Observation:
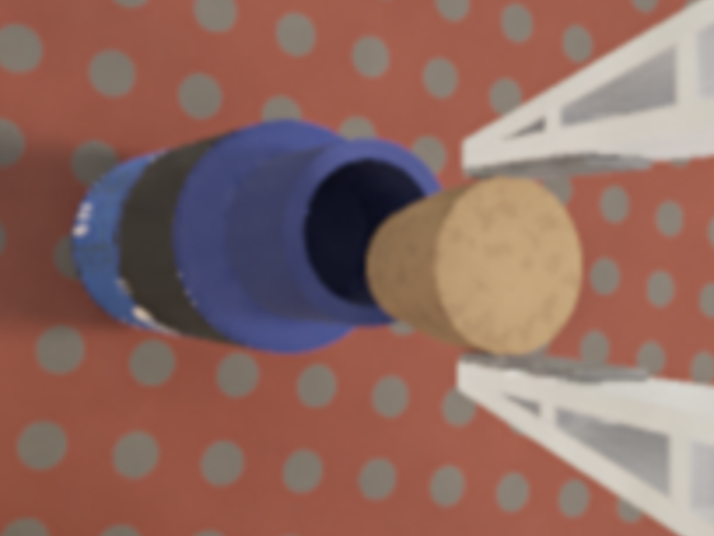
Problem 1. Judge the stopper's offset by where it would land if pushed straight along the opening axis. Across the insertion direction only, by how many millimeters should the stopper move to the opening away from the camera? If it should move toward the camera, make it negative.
-6.3 mm
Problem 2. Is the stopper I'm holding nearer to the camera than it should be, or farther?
It's farther than it should be.
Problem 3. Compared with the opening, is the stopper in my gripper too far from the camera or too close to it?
It's too far from the camera.
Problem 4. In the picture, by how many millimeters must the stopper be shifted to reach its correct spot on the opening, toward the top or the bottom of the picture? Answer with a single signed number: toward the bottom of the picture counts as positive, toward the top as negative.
-5.5 mm
